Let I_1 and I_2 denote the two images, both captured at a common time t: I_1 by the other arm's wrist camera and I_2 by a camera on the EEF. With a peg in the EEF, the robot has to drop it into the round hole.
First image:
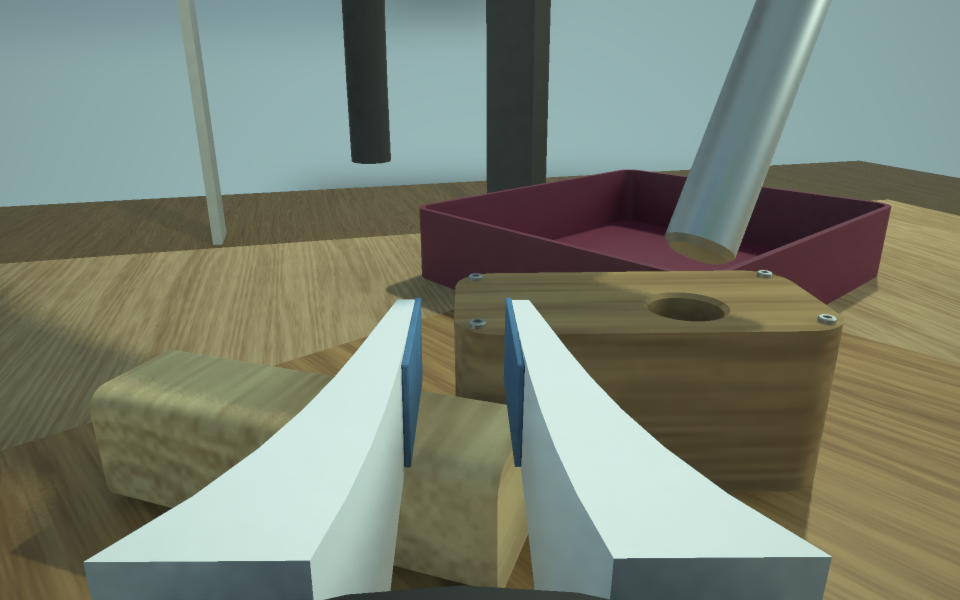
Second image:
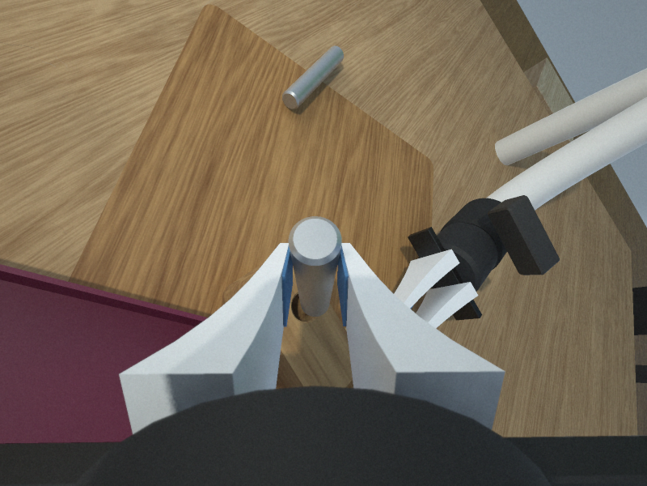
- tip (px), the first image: [696, 253]
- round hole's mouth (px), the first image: [685, 306]
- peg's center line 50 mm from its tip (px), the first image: [767, 68]
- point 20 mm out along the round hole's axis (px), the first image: [694, 226]
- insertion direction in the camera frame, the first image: [0.01, 0.94, 0.34]
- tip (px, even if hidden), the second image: [315, 302]
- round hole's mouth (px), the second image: [305, 306]
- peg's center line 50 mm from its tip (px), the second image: [315, 280]
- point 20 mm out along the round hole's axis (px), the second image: [323, 303]
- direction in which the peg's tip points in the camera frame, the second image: [-0.02, 0.37, 0.93]
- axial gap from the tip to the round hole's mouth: 13.3 mm
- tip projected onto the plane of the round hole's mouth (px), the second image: [303, 305]
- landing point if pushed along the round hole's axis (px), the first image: [691, 304]
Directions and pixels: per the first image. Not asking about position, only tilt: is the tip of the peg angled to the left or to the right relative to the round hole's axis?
left
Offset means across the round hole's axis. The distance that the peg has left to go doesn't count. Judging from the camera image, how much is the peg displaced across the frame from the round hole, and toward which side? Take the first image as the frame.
1.3 mm toward the right
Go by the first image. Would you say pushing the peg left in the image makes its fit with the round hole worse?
No
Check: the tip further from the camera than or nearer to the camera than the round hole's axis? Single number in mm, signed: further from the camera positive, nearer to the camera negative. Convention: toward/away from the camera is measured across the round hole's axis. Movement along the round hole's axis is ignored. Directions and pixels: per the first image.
1.2
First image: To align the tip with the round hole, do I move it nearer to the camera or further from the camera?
nearer
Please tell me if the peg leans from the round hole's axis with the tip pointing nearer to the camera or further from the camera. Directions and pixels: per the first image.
nearer
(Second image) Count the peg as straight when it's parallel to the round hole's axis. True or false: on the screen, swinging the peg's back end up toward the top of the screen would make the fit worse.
True
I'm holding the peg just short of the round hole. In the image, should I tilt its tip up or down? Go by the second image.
Up
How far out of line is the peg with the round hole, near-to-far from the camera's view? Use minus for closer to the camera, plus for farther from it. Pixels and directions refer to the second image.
-1.3 mm
